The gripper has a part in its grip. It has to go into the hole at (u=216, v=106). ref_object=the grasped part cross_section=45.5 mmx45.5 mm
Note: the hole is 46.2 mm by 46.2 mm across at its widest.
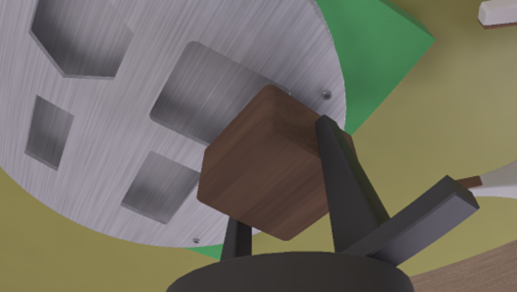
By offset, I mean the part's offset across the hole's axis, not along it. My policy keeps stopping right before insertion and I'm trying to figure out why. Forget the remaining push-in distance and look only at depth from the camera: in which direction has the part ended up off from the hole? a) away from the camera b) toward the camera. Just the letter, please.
a

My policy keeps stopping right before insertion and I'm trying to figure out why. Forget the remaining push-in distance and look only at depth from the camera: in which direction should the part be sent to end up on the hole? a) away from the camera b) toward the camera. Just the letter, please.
b

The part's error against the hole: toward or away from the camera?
Away

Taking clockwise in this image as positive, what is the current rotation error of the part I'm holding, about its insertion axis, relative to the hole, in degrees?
+7°

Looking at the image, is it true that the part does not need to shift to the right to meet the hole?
Yes

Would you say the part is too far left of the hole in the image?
No

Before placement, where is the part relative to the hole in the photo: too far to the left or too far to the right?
It's too far to the right.

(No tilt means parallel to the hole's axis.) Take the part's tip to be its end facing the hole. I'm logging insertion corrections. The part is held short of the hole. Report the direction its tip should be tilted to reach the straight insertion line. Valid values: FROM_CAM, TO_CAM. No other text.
TO_CAM
